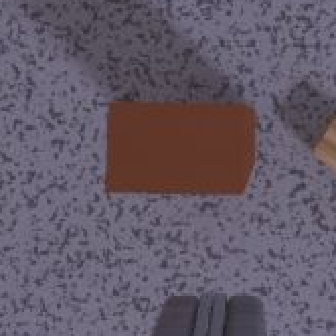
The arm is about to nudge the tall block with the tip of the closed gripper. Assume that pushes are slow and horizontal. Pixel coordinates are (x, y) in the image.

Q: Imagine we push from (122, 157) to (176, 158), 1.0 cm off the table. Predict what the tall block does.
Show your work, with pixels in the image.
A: In the image, it goes mostly right.
The center of mass is at (200, 140). Projected to the push's height, it's at (212, 137).
The push's line passes below the center of mass.
Pushing right, below the center of mass, turns it counterclockwise.
Answer: It slides, and turns counterclockwise by about 15° (seen from above).
